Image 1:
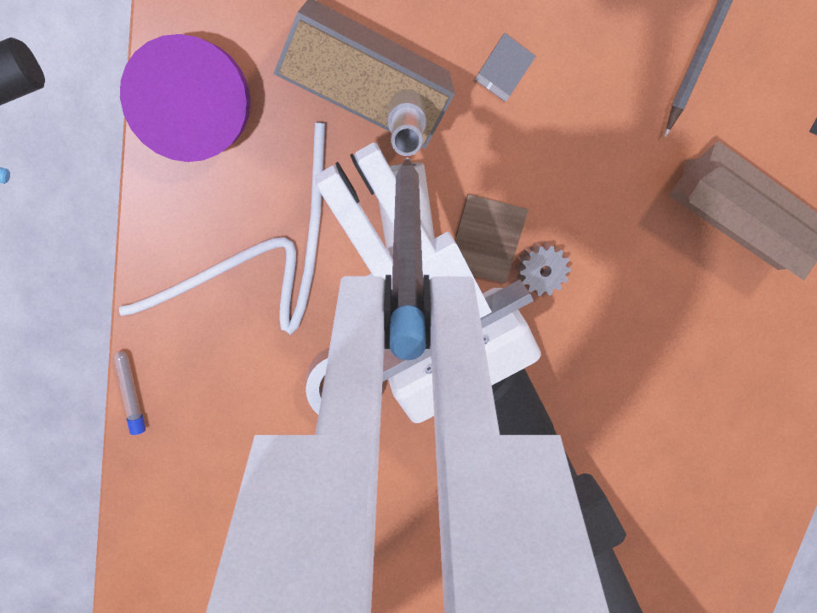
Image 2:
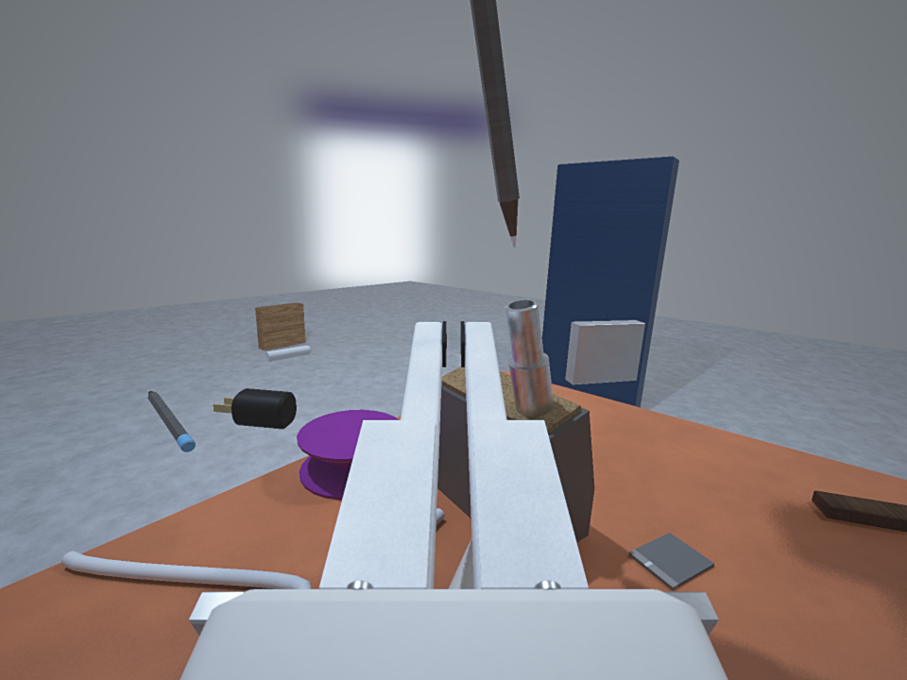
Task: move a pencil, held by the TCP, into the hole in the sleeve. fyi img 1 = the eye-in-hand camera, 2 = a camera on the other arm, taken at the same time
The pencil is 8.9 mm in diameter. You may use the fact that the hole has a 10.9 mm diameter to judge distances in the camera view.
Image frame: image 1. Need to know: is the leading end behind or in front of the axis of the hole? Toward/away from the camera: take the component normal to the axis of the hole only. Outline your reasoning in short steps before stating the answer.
Image 1: leading end at (407, 158), hole at (407, 140)
Image 2: leading end at (514, 247), hole at (521, 304)
Let g be the gap along the axis, d the offset away from image 1's camera, and s the offset to the right in image 1
s ≈ 0.1 mm
In image 1 it looks 7.0 mm out along the axis: 0.31 g + 0.95 d = 7.0
In image 2 it looks 23.6 mm out along the axis: 0.94 g - 0.32 d - 0.12 s = 23.6
Solving: g = 24.9 mm, d = -0.7 mm
Answer: In front
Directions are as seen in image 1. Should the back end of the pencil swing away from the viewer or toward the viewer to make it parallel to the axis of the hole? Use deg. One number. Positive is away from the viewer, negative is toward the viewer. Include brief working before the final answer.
Leading end at (407, 158)
50 mm back along its center line: (407, 207)
If it were straight, that would be at (407, 207)
The difference has a component of 0.0 px toward the viewer
At about 2.65 px/mm, that's 0.0 / 2.65 = 0.0 mm
Its back end leans asin(0.0 / 50) = 0° that way
Answer: 0
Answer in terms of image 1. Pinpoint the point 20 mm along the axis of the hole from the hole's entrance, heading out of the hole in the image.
(407, 156)
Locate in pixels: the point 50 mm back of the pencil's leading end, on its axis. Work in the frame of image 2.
(497, 111)
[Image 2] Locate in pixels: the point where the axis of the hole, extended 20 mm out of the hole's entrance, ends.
(515, 259)
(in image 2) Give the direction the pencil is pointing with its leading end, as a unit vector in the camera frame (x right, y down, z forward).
[0.19, 0.90, 0.40]
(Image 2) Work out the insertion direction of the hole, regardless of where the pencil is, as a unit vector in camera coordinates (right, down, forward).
[0.19, 0.90, 0.40]
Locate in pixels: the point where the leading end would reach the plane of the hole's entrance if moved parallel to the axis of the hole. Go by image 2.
(522, 303)
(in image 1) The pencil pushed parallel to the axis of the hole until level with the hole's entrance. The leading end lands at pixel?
(407, 138)
